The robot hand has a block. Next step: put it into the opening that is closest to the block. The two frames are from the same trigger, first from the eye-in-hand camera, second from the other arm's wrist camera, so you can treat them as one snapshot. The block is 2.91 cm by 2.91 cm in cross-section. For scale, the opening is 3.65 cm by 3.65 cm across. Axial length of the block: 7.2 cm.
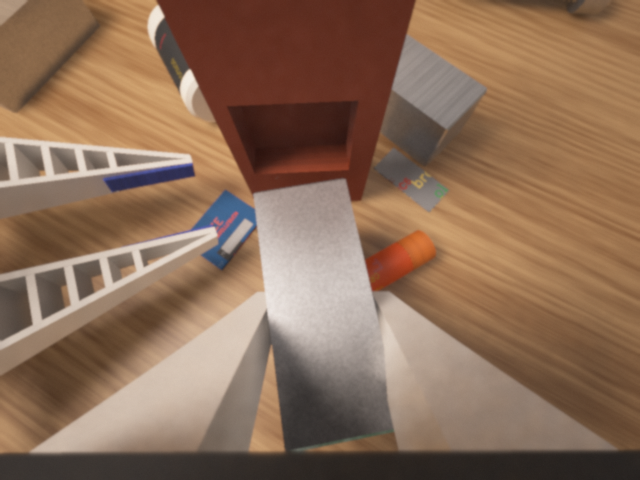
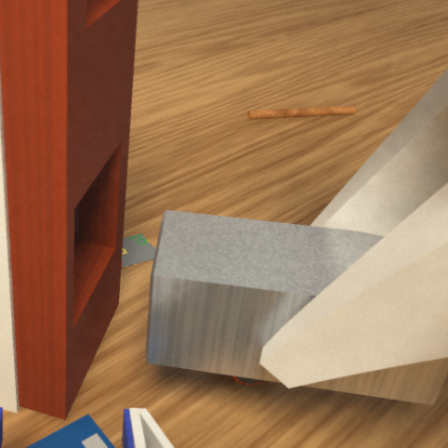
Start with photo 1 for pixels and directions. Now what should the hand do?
Tilt the block's rear end 7° to the left, pivoting on its tip. Move the block 13.1 mm nearer to the camera. Then slide it straight in.
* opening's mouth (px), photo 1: x=298, y=143
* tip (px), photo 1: x=302, y=204
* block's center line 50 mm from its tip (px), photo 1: x=328, y=349
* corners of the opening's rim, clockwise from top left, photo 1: x=226, y=106, x=358, y=100, x=348, y=169, x=254, y=174
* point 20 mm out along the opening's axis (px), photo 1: x=299, y=198
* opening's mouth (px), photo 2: x=98, y=231
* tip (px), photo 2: x=154, y=284
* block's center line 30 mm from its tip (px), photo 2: x=268, y=298
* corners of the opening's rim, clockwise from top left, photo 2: x=121, y=140, x=115, y=248, x=73, y=329, x=74, y=208
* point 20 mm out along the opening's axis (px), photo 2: x=172, y=247
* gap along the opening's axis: 16.2 mm
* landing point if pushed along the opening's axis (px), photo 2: x=96, y=270
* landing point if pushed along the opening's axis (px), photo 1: x=301, y=164
